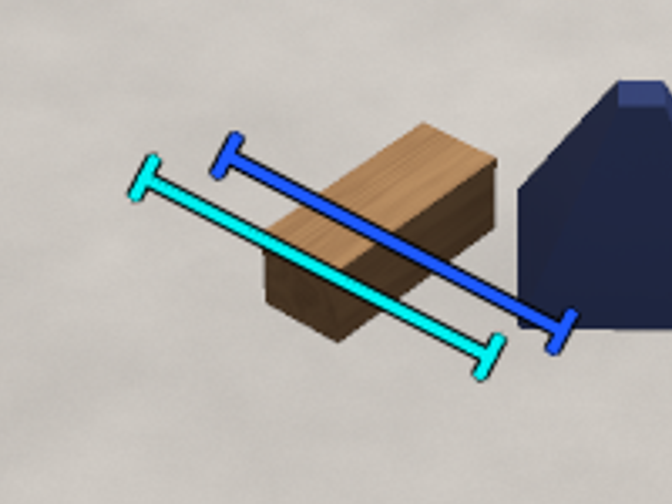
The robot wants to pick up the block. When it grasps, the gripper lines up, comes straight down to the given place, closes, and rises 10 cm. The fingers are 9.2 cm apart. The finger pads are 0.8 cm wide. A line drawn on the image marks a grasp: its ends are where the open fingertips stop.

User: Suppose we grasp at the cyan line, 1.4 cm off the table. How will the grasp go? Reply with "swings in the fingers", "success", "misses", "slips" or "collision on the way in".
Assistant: success
